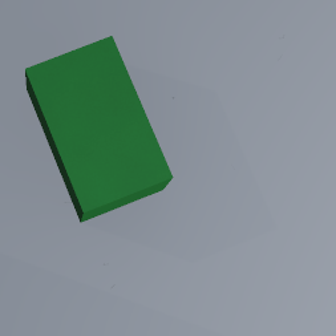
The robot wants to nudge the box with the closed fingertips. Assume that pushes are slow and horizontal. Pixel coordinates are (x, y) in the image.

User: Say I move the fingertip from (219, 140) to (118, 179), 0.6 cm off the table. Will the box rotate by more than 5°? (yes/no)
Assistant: yes
